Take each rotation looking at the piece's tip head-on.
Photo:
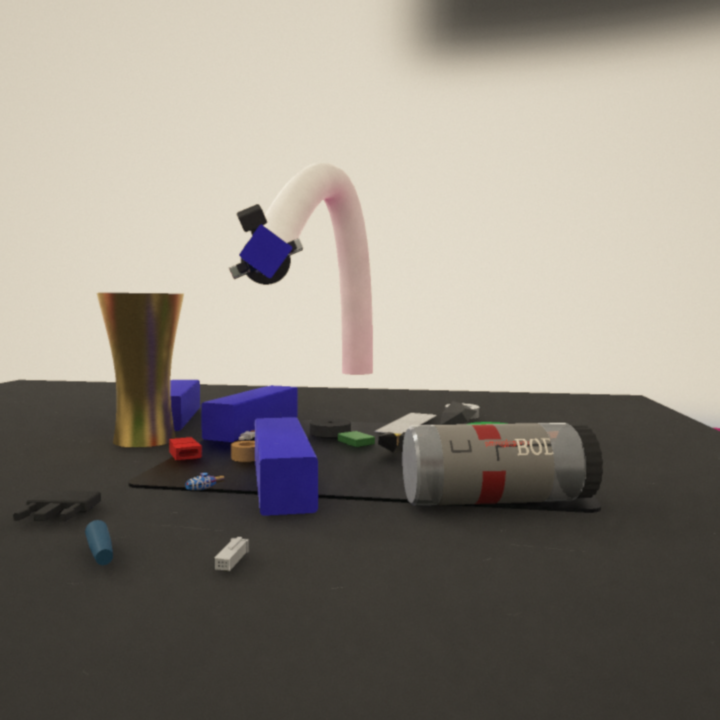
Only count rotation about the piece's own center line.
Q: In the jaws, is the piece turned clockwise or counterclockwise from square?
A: counterclockwise

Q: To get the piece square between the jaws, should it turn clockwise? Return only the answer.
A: yes
